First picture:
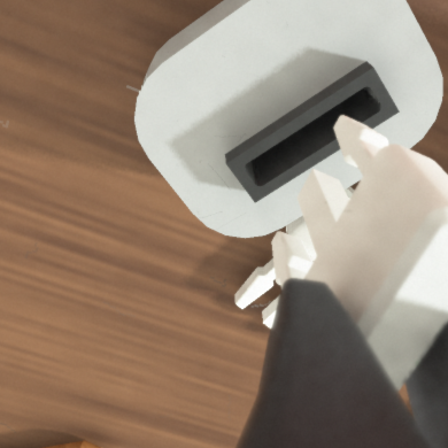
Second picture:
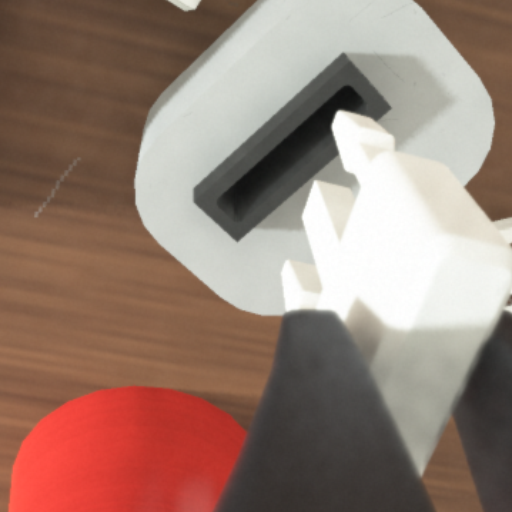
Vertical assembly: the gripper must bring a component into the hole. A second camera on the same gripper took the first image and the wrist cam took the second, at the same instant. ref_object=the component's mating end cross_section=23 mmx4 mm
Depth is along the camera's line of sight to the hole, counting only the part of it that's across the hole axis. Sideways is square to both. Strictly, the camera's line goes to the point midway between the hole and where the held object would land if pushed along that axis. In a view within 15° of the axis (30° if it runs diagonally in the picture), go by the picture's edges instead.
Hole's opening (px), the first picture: (311, 138)
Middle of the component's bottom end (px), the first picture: (317, 187)
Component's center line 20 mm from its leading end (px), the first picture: (348, 261)
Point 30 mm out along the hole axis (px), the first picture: (352, 221)
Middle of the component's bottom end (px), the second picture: (325, 200)
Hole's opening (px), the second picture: (290, 156)
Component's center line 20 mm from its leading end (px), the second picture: (361, 296)
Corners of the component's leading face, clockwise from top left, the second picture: (338, 109), (373, 118), (313, 283), (280, 275)
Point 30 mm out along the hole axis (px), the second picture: (327, 269)
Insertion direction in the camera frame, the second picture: [-0.05, -0.42, 0.91]
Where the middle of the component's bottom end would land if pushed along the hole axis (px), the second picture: (304, 146)
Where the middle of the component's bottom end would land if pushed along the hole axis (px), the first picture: (299, 144)

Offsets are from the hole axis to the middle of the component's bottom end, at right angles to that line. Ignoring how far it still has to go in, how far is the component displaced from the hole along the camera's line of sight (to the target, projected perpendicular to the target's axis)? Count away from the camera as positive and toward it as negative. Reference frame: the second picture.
-0.7 mm

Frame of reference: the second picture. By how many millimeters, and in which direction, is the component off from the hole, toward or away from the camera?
0.7 mm toward the camera

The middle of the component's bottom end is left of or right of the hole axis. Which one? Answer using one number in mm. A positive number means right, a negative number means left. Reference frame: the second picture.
+2.1

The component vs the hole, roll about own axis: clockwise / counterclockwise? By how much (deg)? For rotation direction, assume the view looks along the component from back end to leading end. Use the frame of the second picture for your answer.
31° counterclockwise

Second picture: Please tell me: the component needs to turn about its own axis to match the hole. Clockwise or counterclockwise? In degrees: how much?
31° clockwise

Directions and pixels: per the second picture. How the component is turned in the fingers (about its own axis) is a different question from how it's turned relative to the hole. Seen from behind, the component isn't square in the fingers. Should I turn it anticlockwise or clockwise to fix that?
anticlockwise
